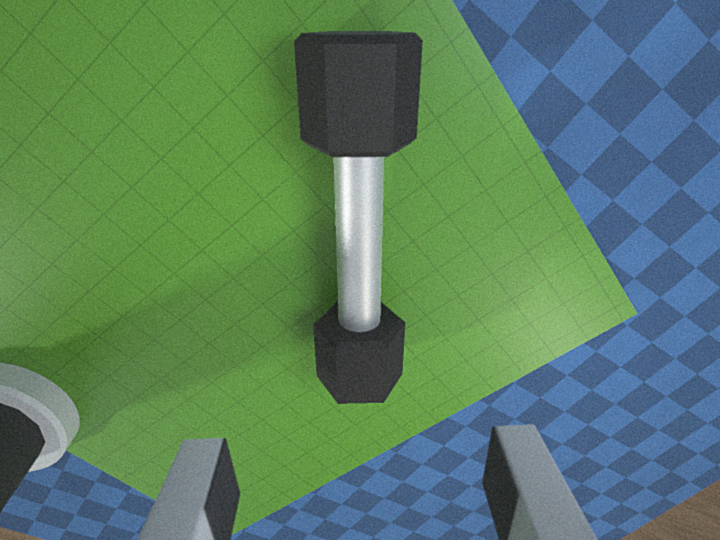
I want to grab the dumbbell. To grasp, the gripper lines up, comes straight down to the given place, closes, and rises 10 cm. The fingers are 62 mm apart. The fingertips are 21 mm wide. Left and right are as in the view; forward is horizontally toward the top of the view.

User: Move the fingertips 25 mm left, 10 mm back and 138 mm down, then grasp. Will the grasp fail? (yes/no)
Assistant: yes

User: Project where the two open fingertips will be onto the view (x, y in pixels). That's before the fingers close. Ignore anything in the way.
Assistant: (245, 247) and (364, 242)

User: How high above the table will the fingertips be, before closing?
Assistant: 23 mm
